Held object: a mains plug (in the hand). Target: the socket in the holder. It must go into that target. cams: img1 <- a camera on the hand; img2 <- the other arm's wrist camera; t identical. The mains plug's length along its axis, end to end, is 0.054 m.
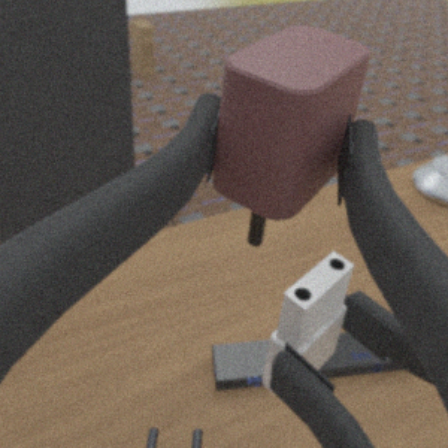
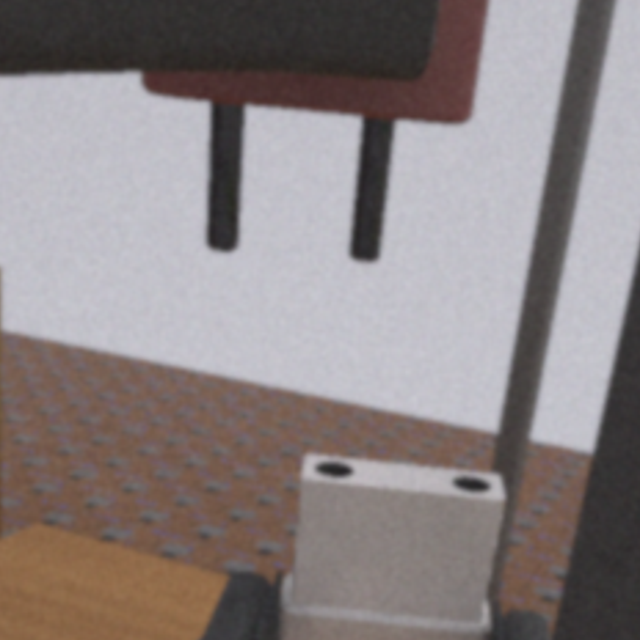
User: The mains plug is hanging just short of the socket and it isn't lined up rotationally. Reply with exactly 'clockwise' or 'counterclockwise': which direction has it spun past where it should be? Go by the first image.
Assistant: counterclockwise

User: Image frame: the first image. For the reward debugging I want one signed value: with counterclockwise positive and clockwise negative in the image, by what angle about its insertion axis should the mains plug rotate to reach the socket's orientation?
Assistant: -9°

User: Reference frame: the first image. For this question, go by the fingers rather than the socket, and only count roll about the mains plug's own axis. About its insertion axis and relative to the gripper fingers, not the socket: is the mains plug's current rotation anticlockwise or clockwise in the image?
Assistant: clockwise

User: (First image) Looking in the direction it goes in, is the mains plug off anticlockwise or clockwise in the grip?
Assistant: clockwise

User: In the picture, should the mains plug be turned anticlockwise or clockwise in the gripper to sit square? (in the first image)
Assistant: anticlockwise

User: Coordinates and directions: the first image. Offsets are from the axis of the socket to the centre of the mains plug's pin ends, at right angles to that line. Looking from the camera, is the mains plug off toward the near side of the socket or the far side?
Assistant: Near side

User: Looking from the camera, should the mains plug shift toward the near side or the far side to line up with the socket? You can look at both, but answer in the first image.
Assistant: Far side

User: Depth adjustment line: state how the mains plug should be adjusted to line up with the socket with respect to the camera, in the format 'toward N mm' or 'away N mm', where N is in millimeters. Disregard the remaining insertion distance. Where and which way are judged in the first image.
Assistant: away 10.5 mm

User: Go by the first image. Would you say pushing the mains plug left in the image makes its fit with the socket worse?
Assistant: Yes
